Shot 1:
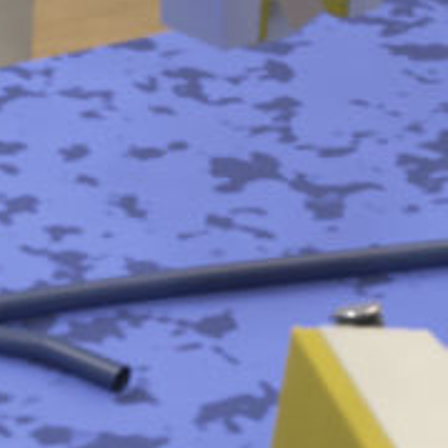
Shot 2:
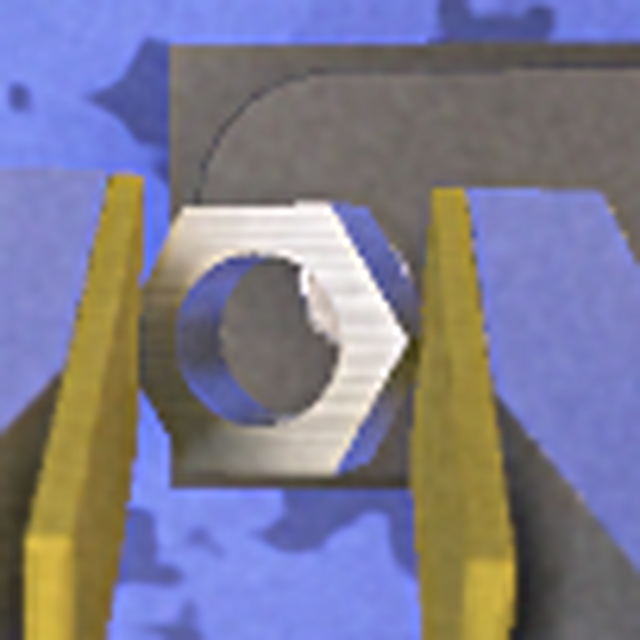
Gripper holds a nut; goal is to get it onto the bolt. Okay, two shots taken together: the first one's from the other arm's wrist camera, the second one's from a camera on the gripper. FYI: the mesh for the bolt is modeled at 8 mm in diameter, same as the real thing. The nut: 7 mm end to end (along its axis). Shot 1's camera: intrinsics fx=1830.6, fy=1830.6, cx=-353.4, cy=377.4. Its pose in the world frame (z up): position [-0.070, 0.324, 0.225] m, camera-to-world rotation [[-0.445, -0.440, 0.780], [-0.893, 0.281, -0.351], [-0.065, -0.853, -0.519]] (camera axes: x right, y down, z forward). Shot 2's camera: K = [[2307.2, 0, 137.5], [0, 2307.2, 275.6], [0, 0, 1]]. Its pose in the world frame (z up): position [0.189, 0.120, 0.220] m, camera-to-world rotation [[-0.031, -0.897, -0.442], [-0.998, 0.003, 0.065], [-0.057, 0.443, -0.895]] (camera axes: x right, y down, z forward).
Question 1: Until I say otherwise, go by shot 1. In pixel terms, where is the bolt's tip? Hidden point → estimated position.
(356, 307)
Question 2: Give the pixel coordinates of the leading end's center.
(281, 29)
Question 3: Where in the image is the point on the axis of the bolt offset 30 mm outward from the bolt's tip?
(323, 125)
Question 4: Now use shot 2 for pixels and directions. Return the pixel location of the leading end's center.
(298, 333)
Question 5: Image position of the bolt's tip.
(358, 293)
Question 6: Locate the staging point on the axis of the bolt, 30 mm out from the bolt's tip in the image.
(374, 320)
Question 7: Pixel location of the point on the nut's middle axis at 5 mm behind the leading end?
(268, 338)
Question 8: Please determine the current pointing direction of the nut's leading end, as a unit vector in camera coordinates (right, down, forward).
[0.36, -0.02, 0.93]
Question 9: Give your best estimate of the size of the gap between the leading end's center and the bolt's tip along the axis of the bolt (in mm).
46.5 mm
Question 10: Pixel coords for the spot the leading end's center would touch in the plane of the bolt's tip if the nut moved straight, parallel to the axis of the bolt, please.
(295, 288)
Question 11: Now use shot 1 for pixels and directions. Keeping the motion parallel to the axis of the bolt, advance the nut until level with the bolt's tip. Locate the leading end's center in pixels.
(334, 315)
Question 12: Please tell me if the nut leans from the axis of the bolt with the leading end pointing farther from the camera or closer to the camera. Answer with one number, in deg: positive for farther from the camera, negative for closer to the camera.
11
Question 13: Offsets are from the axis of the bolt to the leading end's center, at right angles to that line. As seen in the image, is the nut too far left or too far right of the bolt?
Too far left
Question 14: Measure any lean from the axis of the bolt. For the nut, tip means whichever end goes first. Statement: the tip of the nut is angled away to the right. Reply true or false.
true
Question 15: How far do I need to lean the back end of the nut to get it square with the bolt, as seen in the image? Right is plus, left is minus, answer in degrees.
14°
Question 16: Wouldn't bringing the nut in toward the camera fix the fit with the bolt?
No
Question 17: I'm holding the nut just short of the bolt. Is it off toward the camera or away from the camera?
It's off toward the camera.
